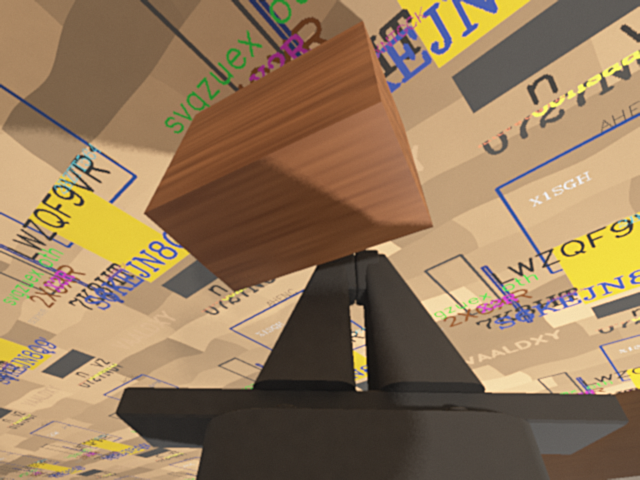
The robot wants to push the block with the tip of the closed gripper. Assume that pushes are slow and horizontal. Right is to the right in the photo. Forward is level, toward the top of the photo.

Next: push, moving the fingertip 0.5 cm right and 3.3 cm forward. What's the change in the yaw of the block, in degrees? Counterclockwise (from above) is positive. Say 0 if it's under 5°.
30

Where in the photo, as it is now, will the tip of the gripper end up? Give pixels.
[379, 174]

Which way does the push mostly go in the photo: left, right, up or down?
up

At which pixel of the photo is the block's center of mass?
[296, 162]

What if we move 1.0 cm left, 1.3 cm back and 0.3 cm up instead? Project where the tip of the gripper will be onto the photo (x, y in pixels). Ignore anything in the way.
[323, 289]
